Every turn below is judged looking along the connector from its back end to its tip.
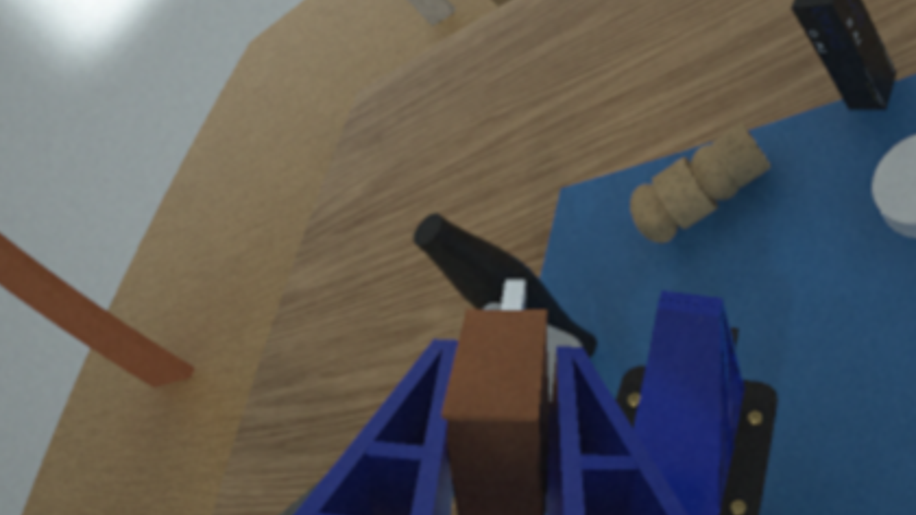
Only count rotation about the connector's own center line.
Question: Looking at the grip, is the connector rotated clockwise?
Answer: No
